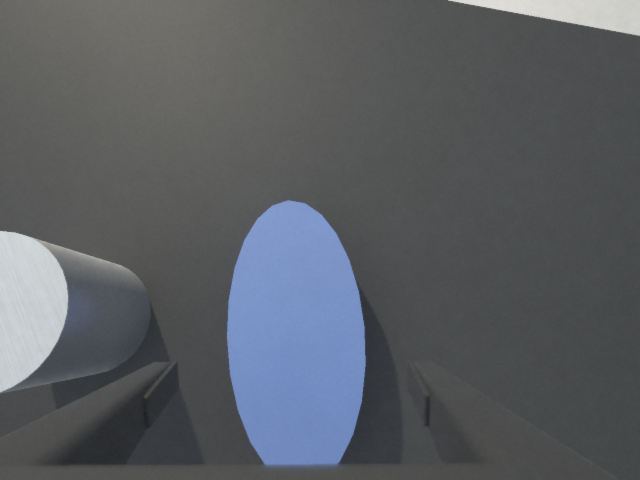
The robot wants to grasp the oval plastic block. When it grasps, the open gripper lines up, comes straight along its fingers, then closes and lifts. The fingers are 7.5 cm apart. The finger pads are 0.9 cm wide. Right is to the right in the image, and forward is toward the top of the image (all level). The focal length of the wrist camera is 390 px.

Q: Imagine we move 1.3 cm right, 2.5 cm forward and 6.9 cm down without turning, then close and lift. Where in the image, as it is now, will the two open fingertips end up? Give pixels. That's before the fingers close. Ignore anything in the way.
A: (255, 308) and (400, 307)

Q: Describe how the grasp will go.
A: A finger hits the oval plastic block on the way in.
